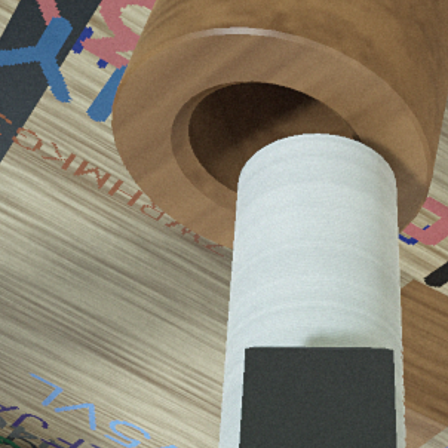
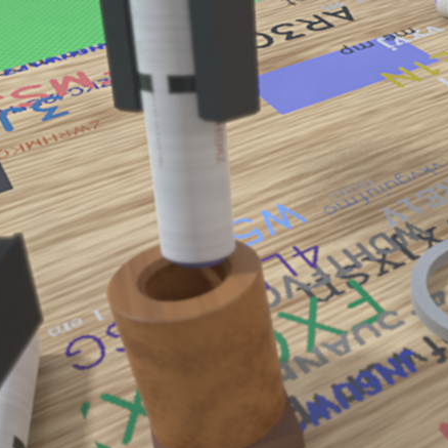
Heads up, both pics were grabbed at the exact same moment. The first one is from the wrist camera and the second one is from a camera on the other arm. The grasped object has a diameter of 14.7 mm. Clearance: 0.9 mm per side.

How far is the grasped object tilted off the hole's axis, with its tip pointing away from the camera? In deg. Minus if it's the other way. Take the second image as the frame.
-7
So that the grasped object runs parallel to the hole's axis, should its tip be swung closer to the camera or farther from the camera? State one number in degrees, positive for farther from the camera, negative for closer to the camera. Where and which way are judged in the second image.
7
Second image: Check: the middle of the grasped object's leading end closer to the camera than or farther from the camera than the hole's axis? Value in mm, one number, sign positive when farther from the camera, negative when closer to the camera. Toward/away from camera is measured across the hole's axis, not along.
3
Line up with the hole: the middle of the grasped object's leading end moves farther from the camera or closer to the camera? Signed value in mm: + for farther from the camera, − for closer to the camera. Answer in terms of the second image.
-3
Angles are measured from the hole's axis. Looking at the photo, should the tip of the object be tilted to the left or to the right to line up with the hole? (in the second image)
To the right.
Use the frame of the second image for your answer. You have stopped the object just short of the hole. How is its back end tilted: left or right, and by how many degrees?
Right, 7°
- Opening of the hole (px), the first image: (269, 156)
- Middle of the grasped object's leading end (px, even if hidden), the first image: (317, 174)
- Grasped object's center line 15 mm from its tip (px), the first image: (315, 300)
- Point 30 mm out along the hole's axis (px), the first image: (186, 423)
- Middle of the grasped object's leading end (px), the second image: (199, 257)
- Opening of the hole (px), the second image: (184, 274)
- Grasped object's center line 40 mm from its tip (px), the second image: (179, 50)
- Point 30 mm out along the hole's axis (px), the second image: (147, 130)
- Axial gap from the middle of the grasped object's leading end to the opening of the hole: 1 mm
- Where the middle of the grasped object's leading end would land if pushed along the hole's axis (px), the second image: (200, 262)
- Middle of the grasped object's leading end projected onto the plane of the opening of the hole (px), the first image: (319, 165)
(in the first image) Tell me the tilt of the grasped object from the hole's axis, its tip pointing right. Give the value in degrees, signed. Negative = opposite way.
-10
